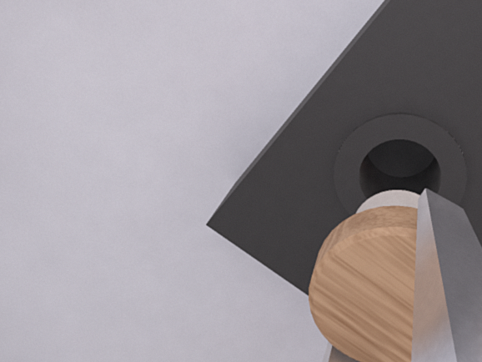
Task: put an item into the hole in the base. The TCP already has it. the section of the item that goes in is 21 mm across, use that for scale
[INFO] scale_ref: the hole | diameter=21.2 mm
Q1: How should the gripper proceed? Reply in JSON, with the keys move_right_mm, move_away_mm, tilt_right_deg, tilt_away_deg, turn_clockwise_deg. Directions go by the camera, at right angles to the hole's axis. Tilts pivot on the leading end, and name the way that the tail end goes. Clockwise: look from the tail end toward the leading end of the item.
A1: {"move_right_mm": 0.0, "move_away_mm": 0.0, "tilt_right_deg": 0, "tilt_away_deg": 0, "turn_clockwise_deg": 0}
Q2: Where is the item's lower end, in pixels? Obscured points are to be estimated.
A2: (397, 231)
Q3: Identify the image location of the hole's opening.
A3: (400, 177)
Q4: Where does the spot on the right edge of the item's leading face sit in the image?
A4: (443, 233)
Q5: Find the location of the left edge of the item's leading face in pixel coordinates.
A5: (352, 229)
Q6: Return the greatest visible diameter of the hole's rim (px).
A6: 83 px
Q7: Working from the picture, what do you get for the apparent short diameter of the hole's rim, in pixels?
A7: 75 px
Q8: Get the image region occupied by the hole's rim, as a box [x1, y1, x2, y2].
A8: [358, 139, 441, 214]
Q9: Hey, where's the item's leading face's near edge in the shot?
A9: (399, 190)
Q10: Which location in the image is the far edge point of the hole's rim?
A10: (398, 214)
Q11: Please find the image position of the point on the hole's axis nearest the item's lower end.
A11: (397, 231)
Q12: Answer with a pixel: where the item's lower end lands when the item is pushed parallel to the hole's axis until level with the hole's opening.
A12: (399, 177)
